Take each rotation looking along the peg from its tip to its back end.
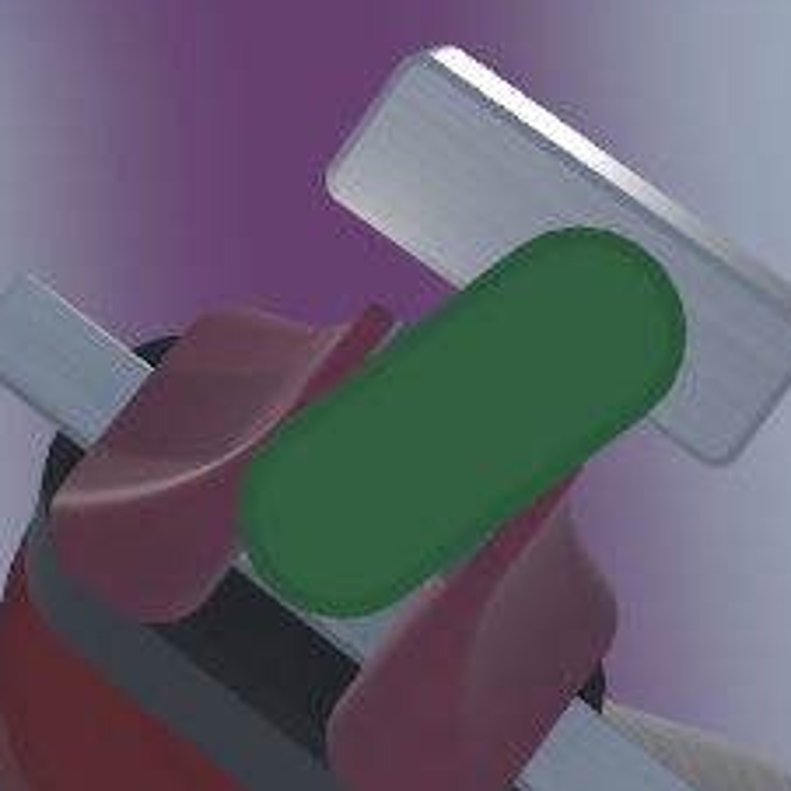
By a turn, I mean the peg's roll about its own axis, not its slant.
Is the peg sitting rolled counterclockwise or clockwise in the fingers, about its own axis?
Clockwise
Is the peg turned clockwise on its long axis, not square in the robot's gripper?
Yes
